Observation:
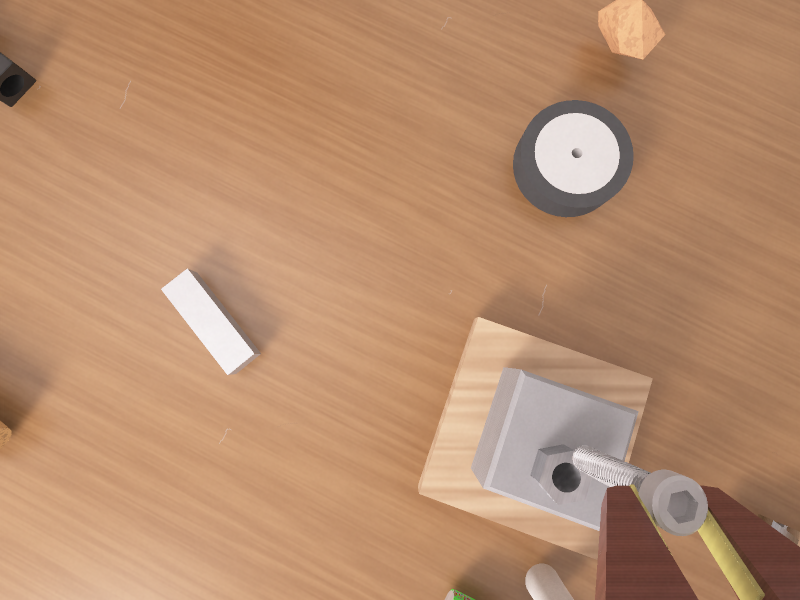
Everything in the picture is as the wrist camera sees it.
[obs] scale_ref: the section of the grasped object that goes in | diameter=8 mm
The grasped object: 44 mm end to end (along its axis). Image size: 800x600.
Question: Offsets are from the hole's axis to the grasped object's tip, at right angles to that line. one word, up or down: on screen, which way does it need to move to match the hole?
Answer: down
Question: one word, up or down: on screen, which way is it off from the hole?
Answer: up
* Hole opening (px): [566, 477]
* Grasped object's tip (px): [584, 458]
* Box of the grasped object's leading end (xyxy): [572, 445, 596, 471]
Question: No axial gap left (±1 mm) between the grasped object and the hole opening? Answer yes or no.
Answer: No
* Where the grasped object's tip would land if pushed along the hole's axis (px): [576, 453]
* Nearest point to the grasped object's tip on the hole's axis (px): [573, 483]
